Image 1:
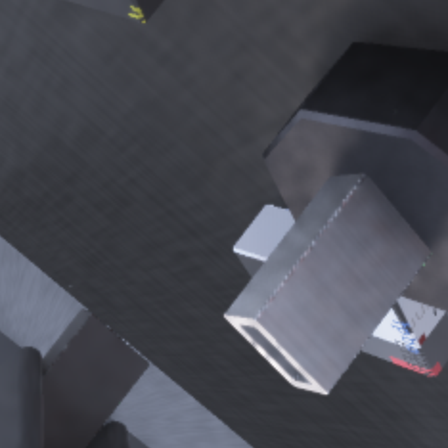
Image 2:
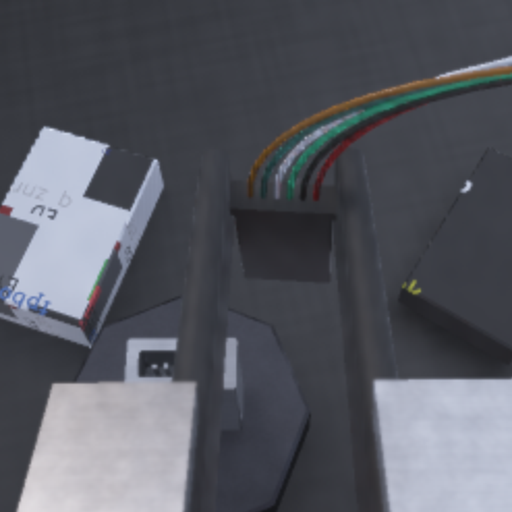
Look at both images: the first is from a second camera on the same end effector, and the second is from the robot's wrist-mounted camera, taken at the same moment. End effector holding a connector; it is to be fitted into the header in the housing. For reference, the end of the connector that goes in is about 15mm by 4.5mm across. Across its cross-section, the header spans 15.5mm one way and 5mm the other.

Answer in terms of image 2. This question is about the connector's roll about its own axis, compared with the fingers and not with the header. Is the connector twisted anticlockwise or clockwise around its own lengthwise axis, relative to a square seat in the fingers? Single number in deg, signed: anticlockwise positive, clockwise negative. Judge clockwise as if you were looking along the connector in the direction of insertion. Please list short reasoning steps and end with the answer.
Across its leading end, its midline runs from (244, 267) to (331, 272)
Square in the fingers, that would run from (244, 270) to (331, 268)
So it's rolled about 5° clockwise
Answer: -5

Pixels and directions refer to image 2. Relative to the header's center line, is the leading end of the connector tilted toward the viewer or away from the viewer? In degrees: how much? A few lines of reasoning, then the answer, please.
If it were straight, the connector would be seen about 23° from end-on
It's seen about 27° from end-on
Its tail end leans 27 - 23 = 4° away from the viewer, so its leading end points toward the viewer
Answer: Toward, 4 degrees

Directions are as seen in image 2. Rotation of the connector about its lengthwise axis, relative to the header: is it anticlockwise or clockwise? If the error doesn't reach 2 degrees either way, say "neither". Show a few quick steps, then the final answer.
Across its leading end, its midline runs from (244, 267) to (331, 272)
Matched to the header, that would run from (244, 270) to (331, 268)
So it's rolled about 5° clockwise
Answer: Clockwise

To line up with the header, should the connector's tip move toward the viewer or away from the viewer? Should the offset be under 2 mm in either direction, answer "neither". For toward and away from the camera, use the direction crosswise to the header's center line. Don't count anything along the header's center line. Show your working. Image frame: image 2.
Image 2: leading end at (287, 269), header at (181, 363)
Image 1: leading end at (116, 336), header at (275, 354)
Let g be the gap along the axis, d the offset away from image 2's camera, and s the offset to the right in image 2
s ≈ 20.9 mm
In image 2 it looks 9.0 mm out along the axis: 0.32 g + 0.93 d - 0.18 s = 9.0
In image 1 it looks 12.6 mm out along the axis: 0.96 g + 0.26 d - 0.11 s = 12.6
Solving: g = 13.0 mm, d = 9.2 mm
Answer: Toward
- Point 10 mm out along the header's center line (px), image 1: (239, 402)
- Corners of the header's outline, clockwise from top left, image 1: (237, 323), (255, 326), (313, 385), (294, 380)
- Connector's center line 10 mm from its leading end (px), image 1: (80, 383)
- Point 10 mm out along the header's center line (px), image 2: (175, 345)
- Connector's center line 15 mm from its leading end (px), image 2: (285, 227)
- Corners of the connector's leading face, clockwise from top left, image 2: (246, 255), (331, 260), (330, 284), (243, 278)
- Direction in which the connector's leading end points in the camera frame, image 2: [0.04, 0.55, 0.84]
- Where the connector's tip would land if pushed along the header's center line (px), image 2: (287, 297)
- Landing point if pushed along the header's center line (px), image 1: (163, 276)
